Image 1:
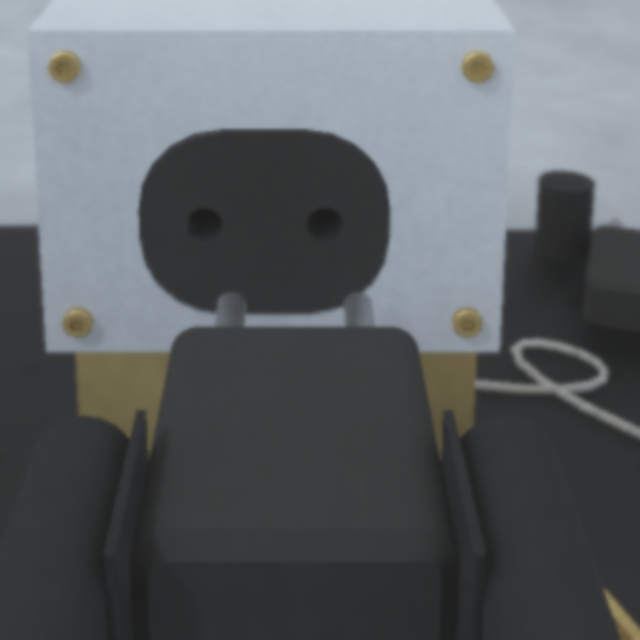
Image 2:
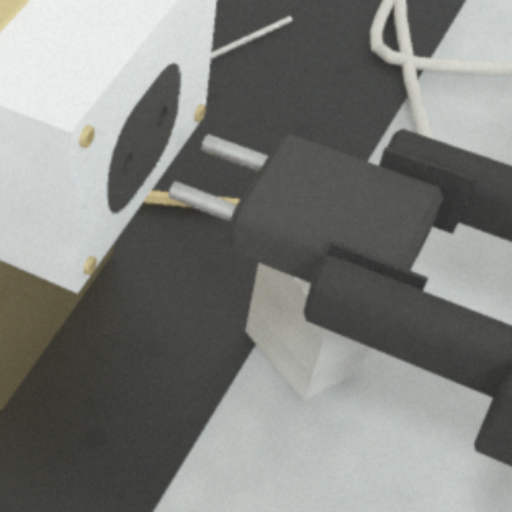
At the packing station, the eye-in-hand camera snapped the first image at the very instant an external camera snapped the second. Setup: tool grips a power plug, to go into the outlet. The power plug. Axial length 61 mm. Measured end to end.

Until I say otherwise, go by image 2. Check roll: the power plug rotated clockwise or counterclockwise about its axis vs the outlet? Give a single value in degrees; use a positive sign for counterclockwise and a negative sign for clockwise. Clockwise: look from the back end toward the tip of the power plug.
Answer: 0
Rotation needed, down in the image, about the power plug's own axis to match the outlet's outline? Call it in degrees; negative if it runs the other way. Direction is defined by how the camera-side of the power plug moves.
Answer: 0
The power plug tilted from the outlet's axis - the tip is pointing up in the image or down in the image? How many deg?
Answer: 0°
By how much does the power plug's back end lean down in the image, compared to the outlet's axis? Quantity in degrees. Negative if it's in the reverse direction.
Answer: 0
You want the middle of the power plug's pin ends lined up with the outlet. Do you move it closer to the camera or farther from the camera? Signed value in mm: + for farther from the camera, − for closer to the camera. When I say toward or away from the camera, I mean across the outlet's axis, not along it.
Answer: -9.2
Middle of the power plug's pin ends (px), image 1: (294, 303)
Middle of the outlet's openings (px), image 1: (264, 224)
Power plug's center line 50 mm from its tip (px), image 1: (294, 533)
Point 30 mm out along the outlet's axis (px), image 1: (258, 322)
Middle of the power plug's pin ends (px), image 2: (187, 165)
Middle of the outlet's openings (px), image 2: (145, 139)
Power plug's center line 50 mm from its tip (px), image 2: (373, 234)
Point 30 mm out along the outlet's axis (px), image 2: (255, 180)
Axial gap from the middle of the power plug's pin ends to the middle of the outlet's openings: 10.1 mm
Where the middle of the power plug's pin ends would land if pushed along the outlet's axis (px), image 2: (152, 152)
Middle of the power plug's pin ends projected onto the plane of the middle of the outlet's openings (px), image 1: (294, 272)
